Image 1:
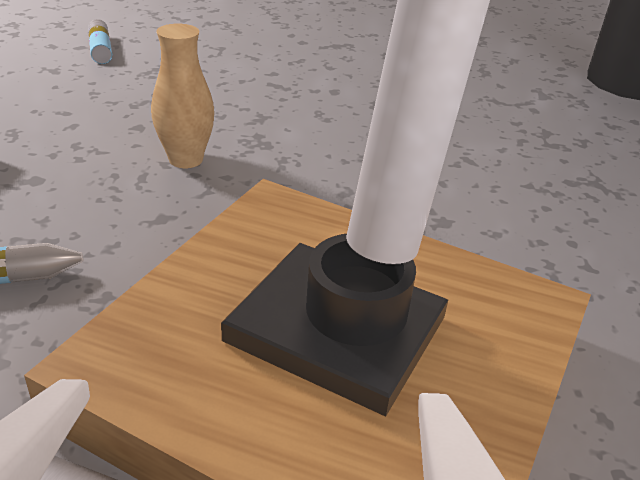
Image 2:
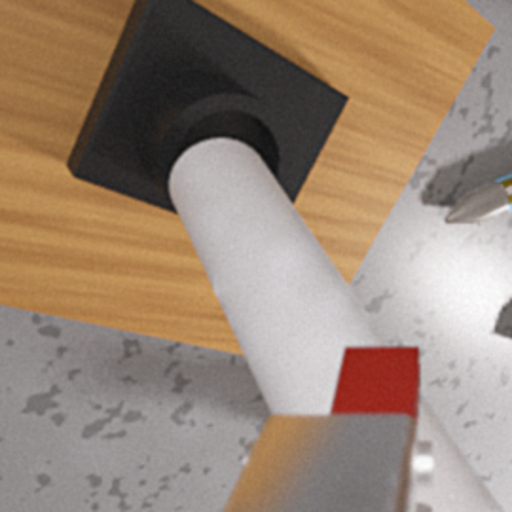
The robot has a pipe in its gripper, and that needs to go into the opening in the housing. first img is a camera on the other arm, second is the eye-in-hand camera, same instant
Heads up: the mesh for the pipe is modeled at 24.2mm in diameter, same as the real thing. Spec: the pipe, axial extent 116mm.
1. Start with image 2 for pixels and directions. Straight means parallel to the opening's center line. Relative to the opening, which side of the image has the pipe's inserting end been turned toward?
Right
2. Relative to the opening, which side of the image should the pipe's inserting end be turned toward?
Left
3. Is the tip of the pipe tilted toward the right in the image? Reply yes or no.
yes
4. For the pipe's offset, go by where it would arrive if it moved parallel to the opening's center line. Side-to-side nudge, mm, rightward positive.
5.9 mm
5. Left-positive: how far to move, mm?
-5.9 mm
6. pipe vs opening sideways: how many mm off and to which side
5.9 mm, left
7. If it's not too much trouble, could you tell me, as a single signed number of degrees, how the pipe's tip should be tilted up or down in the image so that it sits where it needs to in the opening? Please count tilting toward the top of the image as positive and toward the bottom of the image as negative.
-4°
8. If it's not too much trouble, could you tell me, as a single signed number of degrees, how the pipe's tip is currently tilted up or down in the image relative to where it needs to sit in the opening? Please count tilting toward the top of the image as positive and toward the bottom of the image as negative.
+4°
